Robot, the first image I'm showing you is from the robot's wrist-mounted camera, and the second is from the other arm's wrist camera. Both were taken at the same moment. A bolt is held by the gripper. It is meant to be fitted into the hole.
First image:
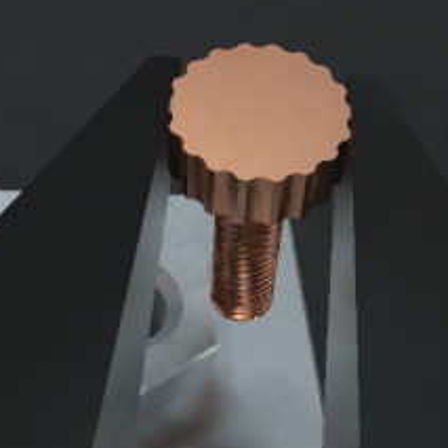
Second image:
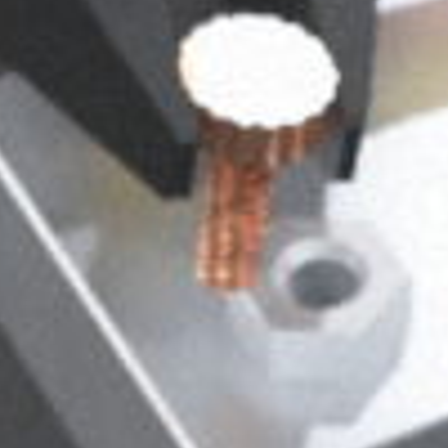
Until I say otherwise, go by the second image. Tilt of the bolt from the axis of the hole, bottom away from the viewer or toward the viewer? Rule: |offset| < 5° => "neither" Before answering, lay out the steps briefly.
If it were straight, the bolt would be seen about 44° from end-on
It's seen about 46° from end-on
Its back end leans 46 - 44 = 2° away from the viewer, so its bottom points toward the viewer
=> neither
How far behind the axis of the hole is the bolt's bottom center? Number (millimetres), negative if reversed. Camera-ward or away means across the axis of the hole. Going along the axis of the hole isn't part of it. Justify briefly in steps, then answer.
The second image: bottom at (225, 273), hole at (321, 274)
The first image: bottom at (241, 296), hole at (132, 301)
Let g be the gap along the axis, d the offset away from the second image's camera, and s the offset to the right in the second image
s ≈ -9.4 mm
In the second image it looks 0.3 mm out along the axis: 0.7 g + 0.72 d + 0.02 s = 0.3
In the first image it looks 3.0 mm out along the axis: 0.52 g - 0.84 d + 0.15 s = 3.0
Solving: g = 3.7 mm, d = -2.9 mm
=> -2.9
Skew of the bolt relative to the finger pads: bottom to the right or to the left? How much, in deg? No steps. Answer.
0°
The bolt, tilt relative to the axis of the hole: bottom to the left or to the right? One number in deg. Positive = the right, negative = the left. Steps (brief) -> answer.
Bottom at (225, 273)
20 mm back along its center line: (250, 118)
If it were straight, that would be at (216, 120)
The difference has a component of 33.6 px to the right
At about 10.83 px/mm, that's 33.6 / 10.83 = 3.1 mm
Its back end leans asin(3.1 / 20) = 9° that way, so its bottom points to the left
=> -9
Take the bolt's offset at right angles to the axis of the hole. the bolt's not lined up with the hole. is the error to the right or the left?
to the left
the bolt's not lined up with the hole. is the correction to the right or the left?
to the right
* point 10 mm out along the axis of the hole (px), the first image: (147, 242)
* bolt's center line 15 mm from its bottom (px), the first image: (251, 195)
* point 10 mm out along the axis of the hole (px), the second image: (319, 201)
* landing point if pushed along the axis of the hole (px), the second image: (226, 300)
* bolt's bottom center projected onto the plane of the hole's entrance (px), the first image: (233, 315)
